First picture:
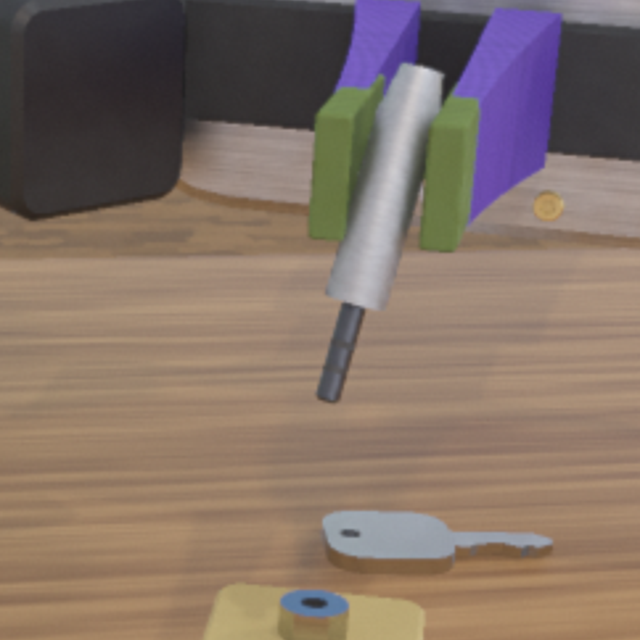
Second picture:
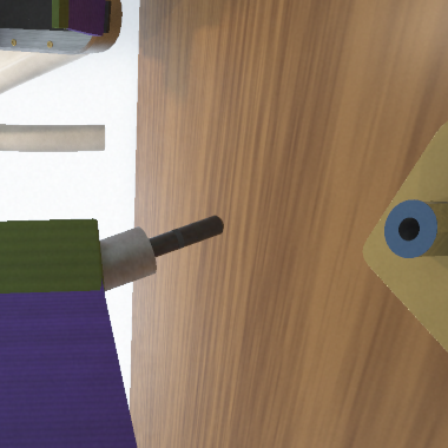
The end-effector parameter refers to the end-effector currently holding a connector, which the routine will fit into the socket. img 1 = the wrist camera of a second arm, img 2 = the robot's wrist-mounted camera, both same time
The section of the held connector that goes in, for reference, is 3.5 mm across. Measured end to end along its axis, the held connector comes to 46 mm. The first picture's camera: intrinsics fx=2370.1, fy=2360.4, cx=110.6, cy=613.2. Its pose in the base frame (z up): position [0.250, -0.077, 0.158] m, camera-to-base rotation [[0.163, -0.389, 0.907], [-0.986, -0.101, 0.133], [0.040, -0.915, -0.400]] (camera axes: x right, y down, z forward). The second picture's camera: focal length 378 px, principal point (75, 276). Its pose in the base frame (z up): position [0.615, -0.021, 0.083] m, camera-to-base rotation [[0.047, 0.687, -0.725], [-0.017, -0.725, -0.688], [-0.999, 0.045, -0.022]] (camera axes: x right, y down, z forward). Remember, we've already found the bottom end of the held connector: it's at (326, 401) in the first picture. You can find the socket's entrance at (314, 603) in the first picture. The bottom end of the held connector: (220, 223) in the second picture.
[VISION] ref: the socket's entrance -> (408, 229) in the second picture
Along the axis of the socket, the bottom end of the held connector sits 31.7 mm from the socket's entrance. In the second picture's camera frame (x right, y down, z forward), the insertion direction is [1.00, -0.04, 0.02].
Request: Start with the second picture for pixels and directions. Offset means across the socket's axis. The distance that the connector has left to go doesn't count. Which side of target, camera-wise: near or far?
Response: Far.

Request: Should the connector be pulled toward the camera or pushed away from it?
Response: pulled

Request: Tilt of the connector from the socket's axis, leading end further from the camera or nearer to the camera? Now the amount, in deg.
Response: Further, 4 degrees

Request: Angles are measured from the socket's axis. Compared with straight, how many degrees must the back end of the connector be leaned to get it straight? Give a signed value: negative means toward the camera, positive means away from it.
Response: +4°

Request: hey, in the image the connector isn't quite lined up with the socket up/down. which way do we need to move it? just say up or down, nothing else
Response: down

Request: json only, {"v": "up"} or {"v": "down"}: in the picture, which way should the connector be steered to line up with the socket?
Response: {"v": "down"}
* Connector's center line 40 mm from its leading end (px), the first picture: (408, 115)
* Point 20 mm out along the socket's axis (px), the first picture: (325, 473)
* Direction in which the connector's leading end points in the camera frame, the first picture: [-0.26, 0.95, 0.20]
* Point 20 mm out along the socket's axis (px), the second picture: (293, 234)
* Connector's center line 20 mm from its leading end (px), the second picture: (113, 261)
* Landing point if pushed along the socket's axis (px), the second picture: (397, 216)
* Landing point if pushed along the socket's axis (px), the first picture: (309, 611)
